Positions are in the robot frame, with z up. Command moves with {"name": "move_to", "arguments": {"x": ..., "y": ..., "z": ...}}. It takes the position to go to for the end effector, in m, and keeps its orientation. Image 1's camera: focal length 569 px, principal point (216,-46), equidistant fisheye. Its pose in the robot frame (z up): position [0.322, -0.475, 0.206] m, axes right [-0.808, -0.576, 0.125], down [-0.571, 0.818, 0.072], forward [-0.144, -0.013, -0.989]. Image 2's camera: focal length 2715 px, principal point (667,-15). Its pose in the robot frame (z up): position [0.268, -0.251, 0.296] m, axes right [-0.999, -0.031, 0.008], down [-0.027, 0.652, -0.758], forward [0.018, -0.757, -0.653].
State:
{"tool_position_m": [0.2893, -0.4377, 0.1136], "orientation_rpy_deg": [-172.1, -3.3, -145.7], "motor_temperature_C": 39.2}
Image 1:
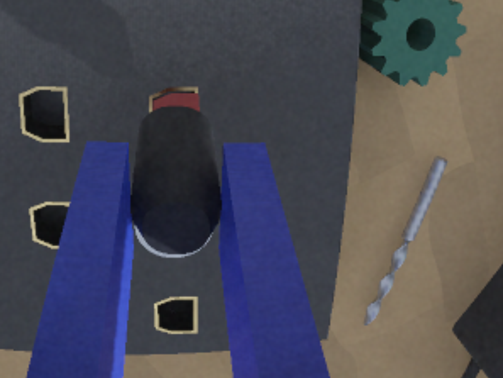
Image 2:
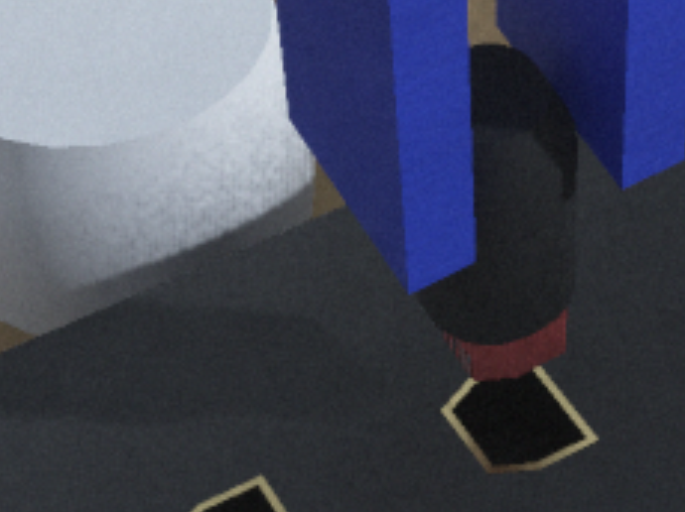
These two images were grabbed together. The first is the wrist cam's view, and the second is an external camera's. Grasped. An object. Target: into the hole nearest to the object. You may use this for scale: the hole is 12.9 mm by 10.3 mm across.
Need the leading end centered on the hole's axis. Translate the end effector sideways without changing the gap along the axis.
{"name": "move_to", "arguments": {"x": 0.2873, "y": -0.4349, "z": 0.1136}}
